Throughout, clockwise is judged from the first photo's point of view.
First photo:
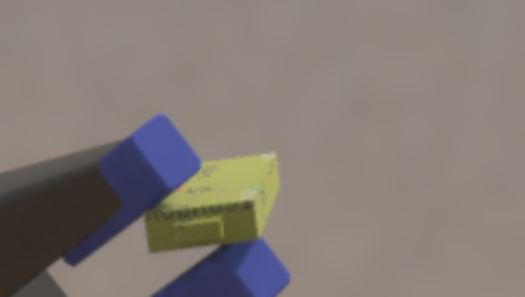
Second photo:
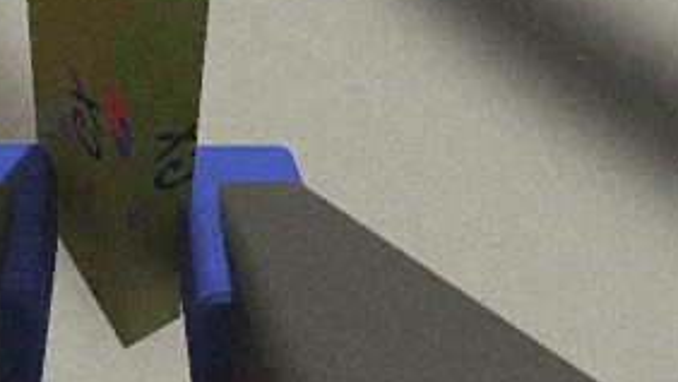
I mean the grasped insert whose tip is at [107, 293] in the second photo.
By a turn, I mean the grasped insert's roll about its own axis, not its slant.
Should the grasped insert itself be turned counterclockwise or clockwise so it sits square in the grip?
Counterclockwise
